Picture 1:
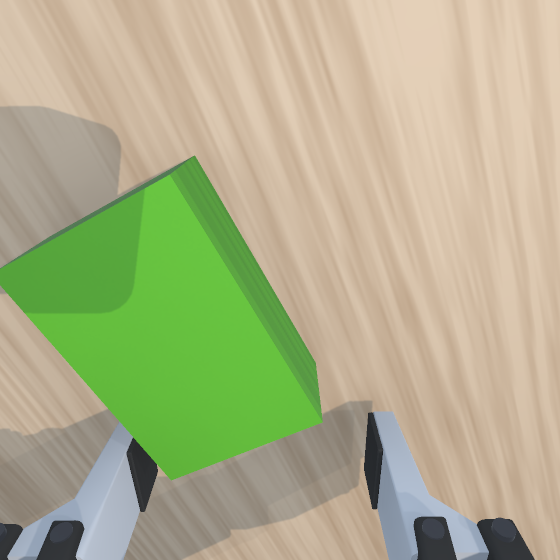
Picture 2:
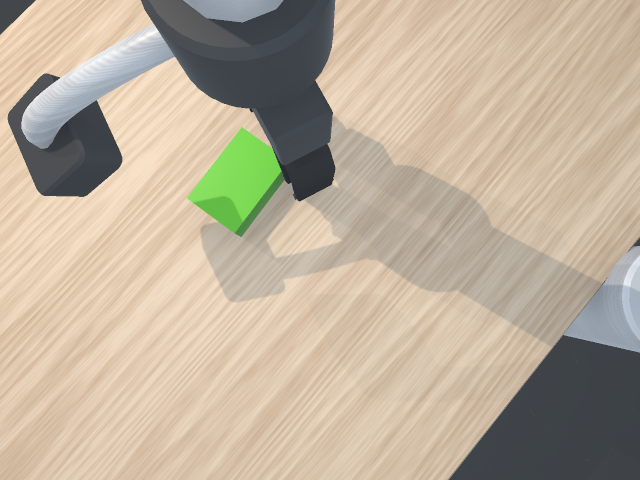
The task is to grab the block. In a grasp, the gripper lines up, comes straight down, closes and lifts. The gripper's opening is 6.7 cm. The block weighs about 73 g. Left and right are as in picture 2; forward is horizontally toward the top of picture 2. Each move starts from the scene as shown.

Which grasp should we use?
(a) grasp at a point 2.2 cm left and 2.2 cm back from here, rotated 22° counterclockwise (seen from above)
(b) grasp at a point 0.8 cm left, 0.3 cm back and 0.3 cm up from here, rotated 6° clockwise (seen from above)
(a)

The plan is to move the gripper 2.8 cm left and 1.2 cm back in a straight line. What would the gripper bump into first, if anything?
The block

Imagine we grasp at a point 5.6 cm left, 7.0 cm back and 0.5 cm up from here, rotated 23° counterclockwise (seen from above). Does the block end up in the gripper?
Yes

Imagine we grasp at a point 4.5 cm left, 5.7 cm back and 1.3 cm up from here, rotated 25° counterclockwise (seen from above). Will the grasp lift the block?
Yes.

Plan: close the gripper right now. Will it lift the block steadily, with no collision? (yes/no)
no

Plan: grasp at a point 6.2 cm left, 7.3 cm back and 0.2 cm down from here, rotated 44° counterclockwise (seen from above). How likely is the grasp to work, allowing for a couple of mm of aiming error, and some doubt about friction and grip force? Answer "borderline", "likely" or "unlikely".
unlikely

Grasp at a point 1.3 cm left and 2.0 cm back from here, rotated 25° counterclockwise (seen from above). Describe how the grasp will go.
It's held firmly, and lifts cleanly.

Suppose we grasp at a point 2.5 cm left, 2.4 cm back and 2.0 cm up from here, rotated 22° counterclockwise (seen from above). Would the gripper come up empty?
Yes.

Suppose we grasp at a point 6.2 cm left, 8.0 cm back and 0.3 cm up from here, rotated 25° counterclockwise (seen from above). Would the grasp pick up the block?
No

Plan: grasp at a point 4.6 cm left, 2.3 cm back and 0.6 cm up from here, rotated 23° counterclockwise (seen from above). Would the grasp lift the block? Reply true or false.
false
